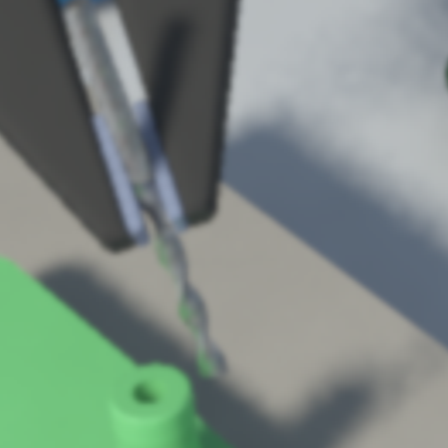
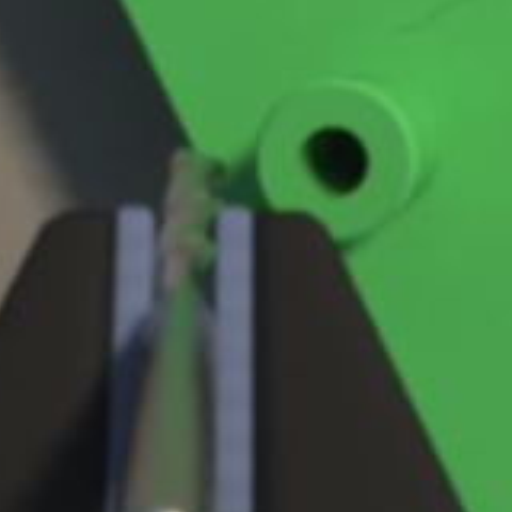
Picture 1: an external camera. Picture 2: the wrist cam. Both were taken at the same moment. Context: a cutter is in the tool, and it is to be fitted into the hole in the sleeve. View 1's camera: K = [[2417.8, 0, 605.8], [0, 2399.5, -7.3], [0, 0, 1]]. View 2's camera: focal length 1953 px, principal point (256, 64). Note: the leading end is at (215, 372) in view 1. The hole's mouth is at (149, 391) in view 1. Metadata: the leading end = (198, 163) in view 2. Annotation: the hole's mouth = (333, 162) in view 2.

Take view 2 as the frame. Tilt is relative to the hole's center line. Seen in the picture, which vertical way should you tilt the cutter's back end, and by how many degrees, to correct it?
Up, 11.0°
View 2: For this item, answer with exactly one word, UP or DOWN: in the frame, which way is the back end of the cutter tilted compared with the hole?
DOWN
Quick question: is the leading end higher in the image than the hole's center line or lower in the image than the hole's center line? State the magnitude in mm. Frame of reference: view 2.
0.2 mm lower
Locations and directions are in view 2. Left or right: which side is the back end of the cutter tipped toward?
Right
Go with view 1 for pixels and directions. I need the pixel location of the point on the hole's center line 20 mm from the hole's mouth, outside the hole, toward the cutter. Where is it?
(132, 278)
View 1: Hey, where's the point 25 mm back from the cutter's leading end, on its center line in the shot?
(157, 218)
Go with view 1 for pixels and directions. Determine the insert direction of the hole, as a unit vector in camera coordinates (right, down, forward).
[0.00, 0.82, 0.58]
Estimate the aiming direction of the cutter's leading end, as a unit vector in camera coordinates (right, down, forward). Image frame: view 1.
[0.22, 0.86, 0.45]
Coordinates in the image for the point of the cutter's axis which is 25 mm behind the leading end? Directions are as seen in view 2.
(185, 284)
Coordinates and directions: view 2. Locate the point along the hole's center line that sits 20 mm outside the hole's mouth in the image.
(283, 185)
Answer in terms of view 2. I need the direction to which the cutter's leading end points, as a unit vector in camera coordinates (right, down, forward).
[0.00, -0.21, 0.98]
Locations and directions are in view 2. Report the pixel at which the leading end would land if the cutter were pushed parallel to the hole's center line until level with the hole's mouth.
(200, 163)
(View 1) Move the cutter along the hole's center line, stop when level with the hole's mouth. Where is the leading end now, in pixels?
(216, 376)
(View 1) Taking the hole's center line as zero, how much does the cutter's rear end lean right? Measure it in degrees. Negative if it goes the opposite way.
-10.8
